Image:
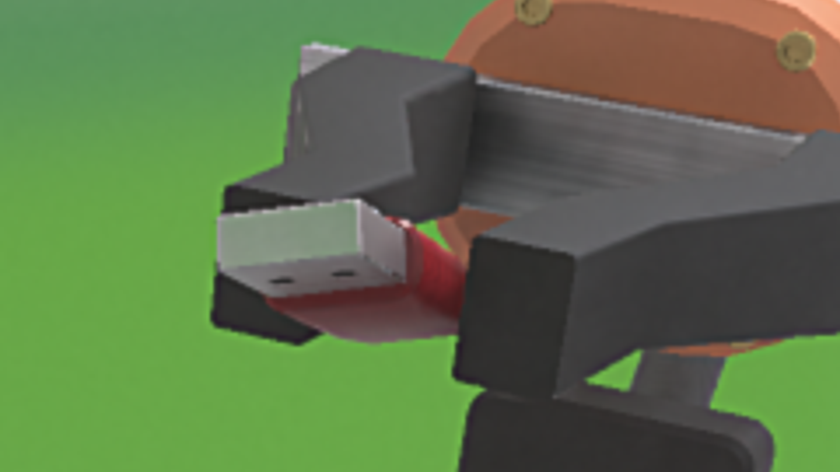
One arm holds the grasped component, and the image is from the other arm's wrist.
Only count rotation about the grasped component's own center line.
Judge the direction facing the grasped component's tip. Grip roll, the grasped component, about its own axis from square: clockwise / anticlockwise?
Anticlockwise
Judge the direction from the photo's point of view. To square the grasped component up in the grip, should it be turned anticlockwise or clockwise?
Clockwise
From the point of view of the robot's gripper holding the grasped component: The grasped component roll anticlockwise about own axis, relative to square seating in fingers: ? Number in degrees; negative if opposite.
-17
